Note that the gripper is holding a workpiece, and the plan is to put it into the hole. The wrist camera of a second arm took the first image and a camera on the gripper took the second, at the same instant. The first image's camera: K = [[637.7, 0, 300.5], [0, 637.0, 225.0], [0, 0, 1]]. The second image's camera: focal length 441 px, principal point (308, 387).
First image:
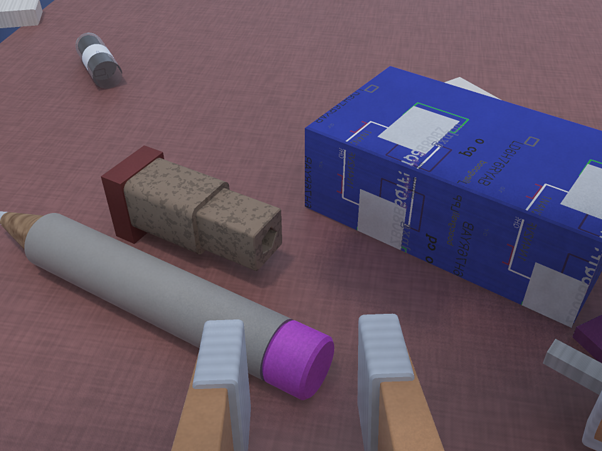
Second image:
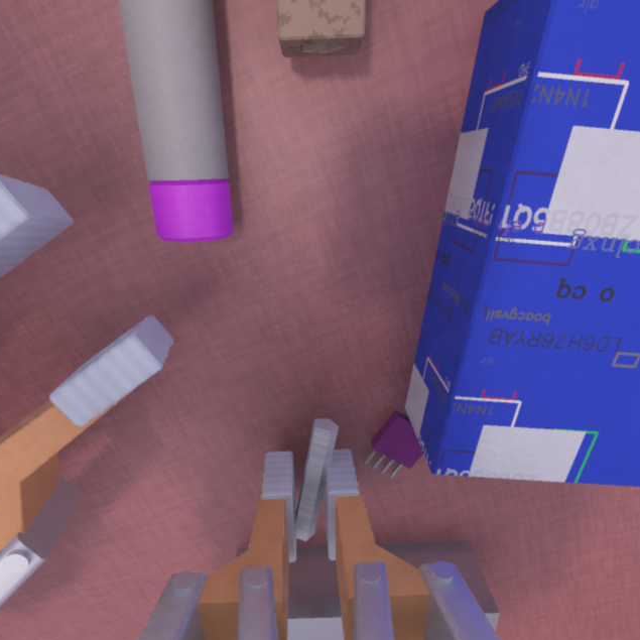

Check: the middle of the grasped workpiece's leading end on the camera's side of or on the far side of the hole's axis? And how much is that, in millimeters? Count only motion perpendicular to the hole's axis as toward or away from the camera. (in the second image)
0.0 mm

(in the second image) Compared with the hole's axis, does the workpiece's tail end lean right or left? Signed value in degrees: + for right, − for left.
-11

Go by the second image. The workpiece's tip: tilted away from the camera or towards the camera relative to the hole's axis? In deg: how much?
Away, 1 degree

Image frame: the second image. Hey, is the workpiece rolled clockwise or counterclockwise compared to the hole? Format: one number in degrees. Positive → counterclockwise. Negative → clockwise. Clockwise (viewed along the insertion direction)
-1
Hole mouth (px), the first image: (269, 240)
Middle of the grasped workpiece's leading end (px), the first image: (550, 350)
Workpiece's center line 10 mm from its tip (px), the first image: (588, 371)
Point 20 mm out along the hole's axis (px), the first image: (326, 262)
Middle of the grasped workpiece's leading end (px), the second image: (325, 424)
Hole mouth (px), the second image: (320, 48)
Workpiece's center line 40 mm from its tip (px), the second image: (302, 531)
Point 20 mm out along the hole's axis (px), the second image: (322, 165)
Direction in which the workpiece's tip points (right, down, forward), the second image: [0.16, -0.89, -0.43]
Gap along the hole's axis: 84.2 mm
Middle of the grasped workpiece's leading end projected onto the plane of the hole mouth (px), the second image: (320, 48)
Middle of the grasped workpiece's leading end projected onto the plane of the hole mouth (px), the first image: (269, 240)

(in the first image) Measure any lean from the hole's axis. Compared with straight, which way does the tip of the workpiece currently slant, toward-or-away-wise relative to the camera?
Away from the camera

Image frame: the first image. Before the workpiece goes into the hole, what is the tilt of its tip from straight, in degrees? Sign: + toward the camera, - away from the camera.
-8°
